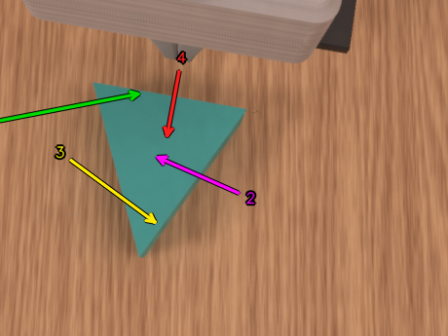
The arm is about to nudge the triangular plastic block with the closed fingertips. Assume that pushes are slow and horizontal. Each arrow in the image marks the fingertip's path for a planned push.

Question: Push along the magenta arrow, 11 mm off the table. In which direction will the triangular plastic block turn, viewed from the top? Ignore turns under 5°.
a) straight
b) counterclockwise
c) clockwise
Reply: a
